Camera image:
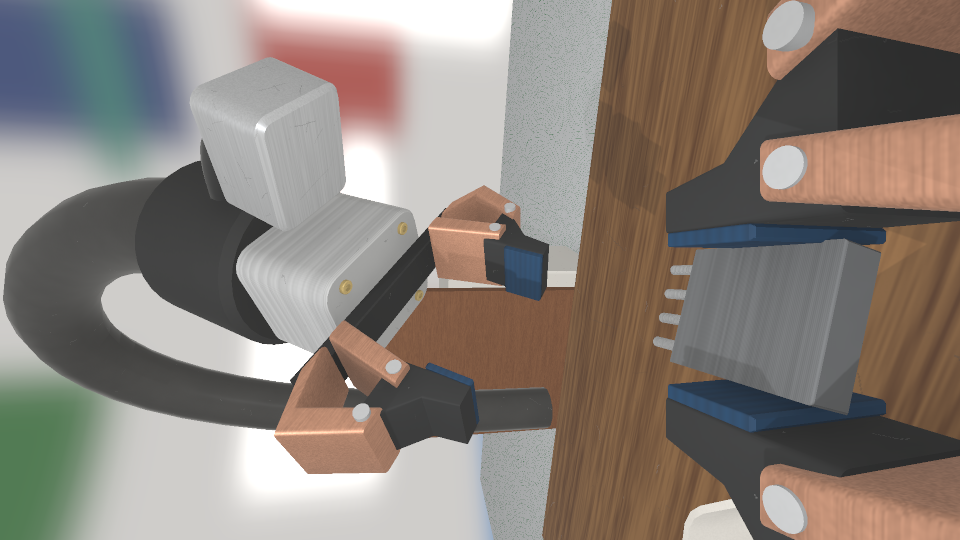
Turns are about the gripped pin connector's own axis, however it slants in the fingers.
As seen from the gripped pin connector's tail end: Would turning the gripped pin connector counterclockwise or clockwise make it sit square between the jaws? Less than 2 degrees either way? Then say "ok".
counterclockwise

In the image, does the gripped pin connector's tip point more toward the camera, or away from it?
away

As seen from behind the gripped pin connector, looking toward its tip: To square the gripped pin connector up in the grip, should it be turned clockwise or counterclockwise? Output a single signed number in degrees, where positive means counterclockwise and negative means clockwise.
15.6
